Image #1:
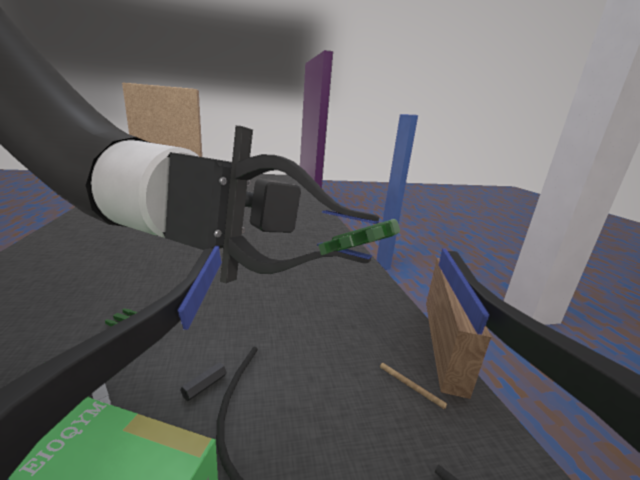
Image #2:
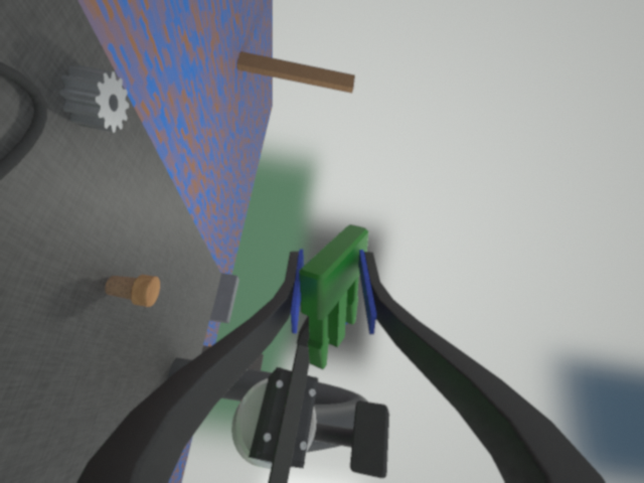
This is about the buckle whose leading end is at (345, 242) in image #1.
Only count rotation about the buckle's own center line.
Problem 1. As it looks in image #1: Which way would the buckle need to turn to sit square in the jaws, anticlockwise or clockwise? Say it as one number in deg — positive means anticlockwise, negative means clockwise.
-28

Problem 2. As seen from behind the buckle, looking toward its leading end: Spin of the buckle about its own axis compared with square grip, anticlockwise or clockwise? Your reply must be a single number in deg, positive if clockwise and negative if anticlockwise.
28

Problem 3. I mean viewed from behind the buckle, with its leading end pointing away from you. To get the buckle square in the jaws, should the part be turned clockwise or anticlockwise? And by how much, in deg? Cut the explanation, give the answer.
anticlockwise, 28°

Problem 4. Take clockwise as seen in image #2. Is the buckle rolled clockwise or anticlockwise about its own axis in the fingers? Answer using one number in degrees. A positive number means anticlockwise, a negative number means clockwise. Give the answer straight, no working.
-28

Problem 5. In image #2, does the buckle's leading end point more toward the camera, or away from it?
away

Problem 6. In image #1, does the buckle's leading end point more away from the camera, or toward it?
toward
